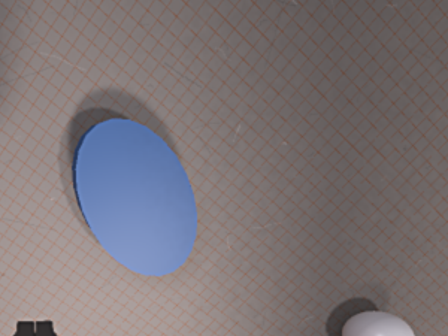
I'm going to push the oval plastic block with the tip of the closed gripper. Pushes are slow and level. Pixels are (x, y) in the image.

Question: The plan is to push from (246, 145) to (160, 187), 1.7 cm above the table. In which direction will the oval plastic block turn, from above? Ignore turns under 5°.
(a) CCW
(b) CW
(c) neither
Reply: c
